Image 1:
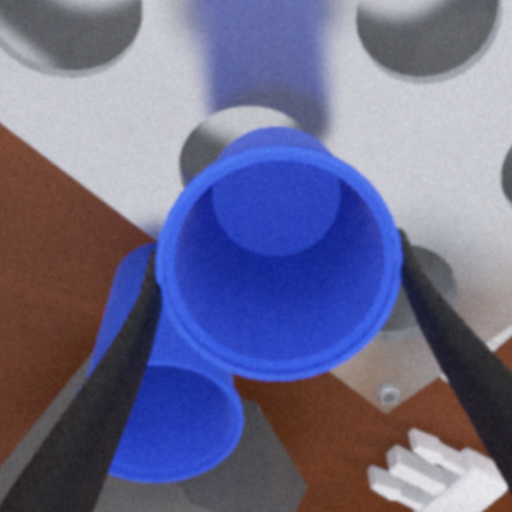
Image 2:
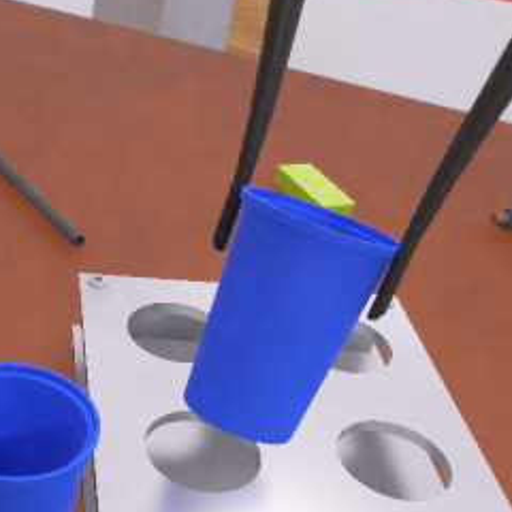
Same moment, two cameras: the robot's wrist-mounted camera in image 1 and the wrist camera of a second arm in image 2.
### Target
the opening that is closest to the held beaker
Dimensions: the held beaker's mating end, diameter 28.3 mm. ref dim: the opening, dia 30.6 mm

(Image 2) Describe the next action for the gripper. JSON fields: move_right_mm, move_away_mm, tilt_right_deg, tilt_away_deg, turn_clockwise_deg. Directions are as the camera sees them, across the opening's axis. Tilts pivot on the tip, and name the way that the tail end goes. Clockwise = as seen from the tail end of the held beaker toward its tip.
{"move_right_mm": -5.8, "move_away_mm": 0.2, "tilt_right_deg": -6, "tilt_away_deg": -19, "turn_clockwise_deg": 0}
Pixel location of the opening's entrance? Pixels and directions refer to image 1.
(249, 168)
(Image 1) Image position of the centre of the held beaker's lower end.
(276, 193)
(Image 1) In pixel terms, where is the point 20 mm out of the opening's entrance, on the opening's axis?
(251, 219)
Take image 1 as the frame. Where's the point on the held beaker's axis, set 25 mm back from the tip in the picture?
(278, 224)
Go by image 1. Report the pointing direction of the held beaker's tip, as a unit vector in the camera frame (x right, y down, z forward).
[-0.11, -0.21, 0.97]
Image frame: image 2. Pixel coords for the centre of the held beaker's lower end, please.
(237, 414)
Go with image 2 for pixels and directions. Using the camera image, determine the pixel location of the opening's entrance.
(202, 449)
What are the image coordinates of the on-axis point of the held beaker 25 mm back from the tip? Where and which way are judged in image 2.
(277, 321)
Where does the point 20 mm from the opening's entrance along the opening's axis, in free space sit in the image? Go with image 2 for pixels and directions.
(219, 389)
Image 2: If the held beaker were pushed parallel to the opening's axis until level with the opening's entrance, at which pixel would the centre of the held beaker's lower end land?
(224, 456)
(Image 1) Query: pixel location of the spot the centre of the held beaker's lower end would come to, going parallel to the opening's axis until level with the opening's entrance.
(273, 159)
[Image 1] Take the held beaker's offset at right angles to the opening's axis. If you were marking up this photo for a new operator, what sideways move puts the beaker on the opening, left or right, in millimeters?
Left, 5.5 mm
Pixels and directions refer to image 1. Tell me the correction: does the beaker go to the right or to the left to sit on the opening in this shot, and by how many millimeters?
To the left, 5.5 millimeters
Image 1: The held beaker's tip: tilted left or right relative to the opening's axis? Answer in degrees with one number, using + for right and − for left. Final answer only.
1
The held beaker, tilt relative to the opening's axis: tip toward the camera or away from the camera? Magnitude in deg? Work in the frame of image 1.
20° away
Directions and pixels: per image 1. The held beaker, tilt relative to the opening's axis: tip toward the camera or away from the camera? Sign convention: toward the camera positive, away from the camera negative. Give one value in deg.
-20
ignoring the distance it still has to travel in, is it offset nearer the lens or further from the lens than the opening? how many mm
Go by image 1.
nearer the lens, 1.9 mm
